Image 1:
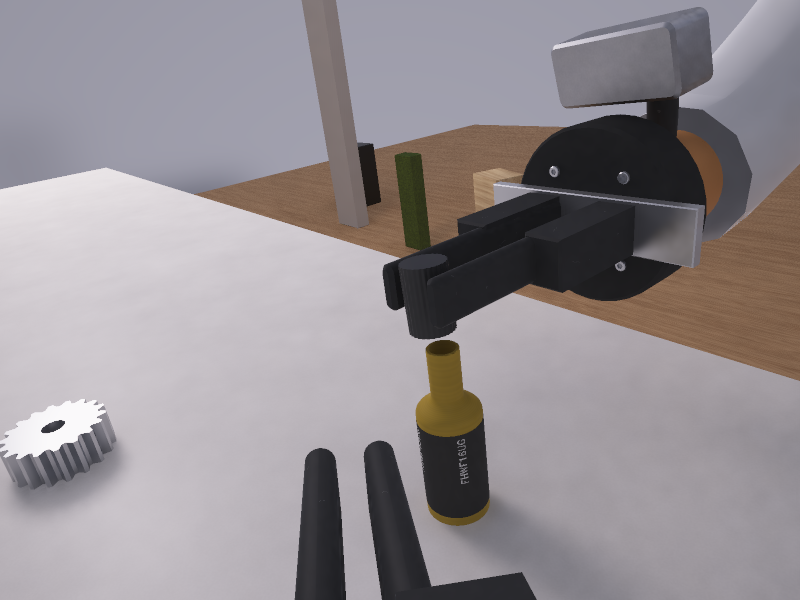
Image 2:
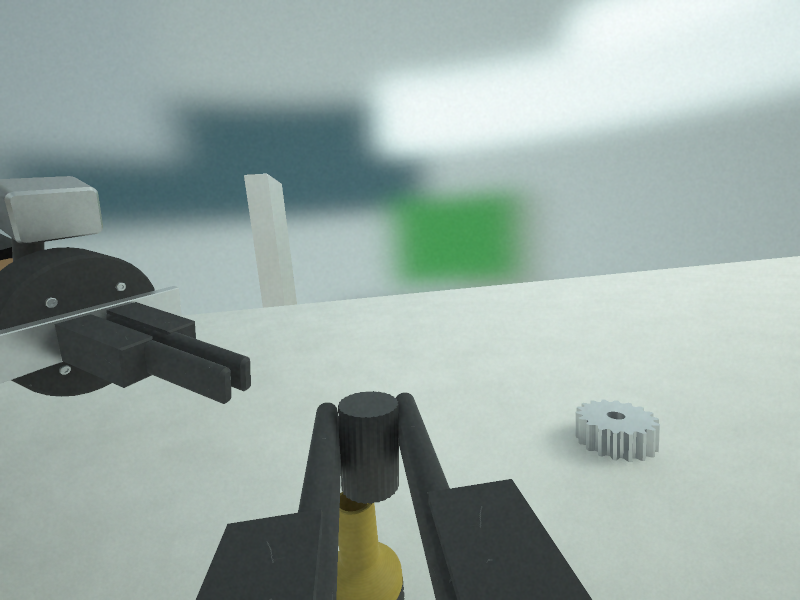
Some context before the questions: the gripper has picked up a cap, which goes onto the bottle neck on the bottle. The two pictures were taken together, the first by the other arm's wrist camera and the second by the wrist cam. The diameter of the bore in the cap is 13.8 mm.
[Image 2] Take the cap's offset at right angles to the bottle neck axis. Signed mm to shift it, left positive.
5.4 mm
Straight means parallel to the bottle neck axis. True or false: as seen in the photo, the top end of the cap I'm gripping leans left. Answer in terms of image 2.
False
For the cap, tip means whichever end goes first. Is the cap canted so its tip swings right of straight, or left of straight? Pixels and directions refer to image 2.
Left
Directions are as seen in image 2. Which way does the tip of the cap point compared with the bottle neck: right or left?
Left
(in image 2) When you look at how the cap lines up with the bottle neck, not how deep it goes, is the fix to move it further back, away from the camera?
Yes
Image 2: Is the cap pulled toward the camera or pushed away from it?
pulled
